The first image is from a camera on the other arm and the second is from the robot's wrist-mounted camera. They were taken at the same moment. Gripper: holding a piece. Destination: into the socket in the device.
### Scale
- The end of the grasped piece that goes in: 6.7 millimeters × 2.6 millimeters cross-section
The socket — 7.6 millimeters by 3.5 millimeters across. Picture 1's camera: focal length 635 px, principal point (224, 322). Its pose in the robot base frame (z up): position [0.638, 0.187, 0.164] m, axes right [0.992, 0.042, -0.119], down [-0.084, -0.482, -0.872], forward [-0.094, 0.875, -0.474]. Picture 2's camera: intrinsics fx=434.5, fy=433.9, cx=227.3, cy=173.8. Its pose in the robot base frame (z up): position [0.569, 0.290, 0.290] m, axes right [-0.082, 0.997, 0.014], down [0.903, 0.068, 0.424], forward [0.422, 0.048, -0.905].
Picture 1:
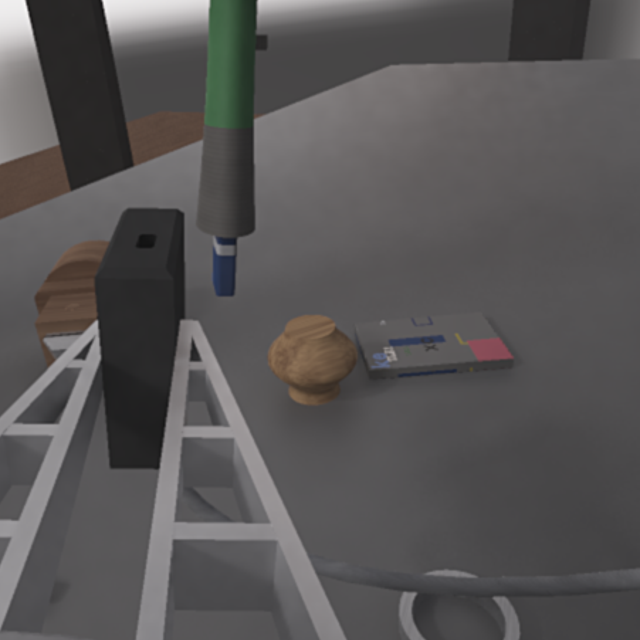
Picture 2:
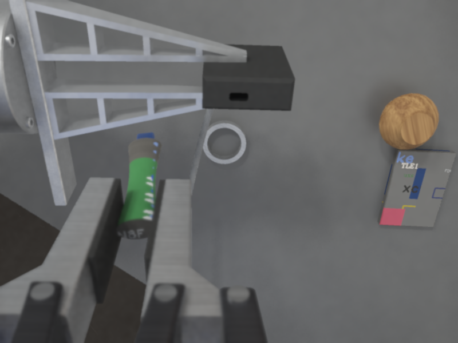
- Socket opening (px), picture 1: (146, 241)
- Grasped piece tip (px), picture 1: (223, 288)
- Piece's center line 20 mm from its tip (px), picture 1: (228, 137)
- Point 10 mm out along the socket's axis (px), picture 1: (144, 190)
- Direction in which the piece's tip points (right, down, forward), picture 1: [-0.03, 0.92, 0.38]
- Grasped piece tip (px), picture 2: (145, 135)
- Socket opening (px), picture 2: (238, 96)
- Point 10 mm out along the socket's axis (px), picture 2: (239, 107)
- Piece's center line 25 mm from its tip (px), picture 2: (143, 170)
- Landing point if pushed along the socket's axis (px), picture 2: (148, 127)
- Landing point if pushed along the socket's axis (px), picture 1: (222, 334)
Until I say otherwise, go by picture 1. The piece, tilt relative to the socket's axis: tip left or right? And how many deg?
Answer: 1 degree left
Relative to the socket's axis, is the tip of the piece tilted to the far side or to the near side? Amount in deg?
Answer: 6 degrees to the near side
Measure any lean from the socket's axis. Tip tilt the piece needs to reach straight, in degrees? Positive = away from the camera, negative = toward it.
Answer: +6°
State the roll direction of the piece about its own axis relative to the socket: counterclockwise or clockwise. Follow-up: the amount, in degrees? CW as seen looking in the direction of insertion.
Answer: 5 degrees counterclockwise
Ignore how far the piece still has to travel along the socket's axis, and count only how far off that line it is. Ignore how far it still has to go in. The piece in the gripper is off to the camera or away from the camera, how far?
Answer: To the camera, 37 mm.
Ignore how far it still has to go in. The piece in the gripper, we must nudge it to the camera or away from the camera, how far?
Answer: Away from the camera, 37 mm.
